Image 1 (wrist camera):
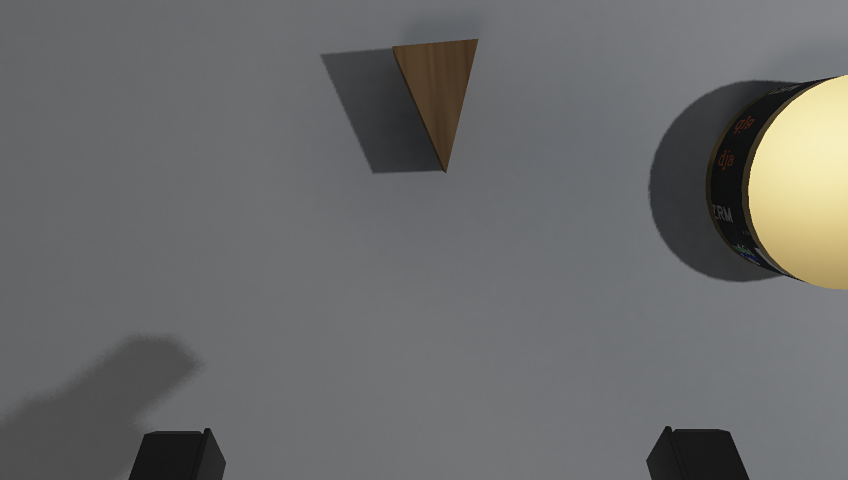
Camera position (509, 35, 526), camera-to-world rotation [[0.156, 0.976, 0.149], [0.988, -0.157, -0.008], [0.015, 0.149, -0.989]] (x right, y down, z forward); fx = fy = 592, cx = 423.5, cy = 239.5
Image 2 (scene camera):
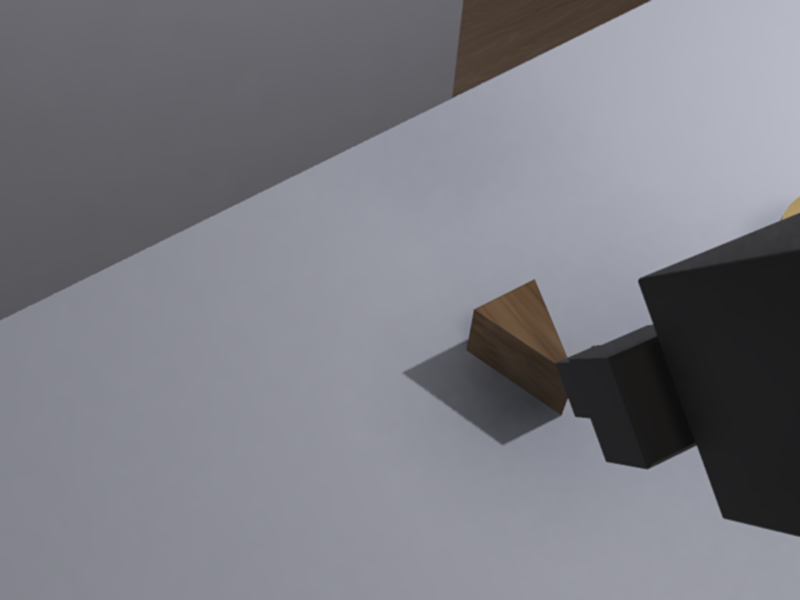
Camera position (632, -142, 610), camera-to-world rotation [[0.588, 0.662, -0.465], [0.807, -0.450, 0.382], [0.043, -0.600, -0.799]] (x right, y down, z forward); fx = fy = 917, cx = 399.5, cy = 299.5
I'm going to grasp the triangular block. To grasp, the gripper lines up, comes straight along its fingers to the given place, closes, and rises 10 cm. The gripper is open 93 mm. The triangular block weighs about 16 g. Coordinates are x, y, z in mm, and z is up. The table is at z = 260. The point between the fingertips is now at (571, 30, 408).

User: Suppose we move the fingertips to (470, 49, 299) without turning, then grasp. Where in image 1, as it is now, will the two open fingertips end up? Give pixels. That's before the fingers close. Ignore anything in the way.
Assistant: (309, 37) and (560, 38)

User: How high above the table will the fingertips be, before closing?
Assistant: 39 mm

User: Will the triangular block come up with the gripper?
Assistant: No

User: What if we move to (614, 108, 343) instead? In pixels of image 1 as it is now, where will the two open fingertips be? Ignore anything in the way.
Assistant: (542, 432) and (821, 431)

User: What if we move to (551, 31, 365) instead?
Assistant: (255, 301) and (587, 300)
